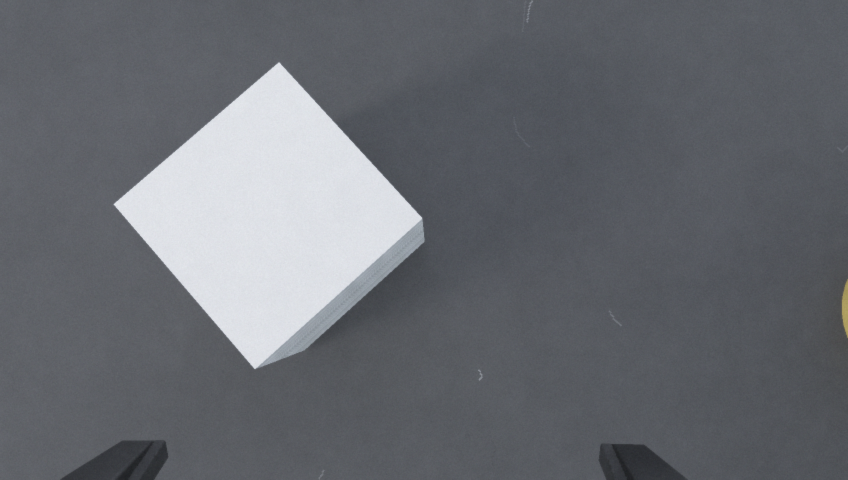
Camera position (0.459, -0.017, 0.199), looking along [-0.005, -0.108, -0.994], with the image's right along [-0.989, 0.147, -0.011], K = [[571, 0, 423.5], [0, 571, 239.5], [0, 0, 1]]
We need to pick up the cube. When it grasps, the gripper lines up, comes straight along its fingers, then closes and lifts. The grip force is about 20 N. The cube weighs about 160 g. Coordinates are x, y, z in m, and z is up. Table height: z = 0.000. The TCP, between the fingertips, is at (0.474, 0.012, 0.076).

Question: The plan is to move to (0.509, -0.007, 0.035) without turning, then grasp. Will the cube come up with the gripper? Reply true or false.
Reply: false

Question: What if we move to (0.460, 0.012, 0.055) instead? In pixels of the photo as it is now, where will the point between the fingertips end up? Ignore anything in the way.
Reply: (444, 419)

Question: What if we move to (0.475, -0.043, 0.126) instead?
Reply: (286, 120)

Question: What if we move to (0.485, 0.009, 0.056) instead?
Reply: (339, 423)

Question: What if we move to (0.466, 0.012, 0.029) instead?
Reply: (421, 403)

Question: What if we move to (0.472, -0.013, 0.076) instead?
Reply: (376, 325)

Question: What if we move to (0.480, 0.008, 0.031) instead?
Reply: (371, 397)
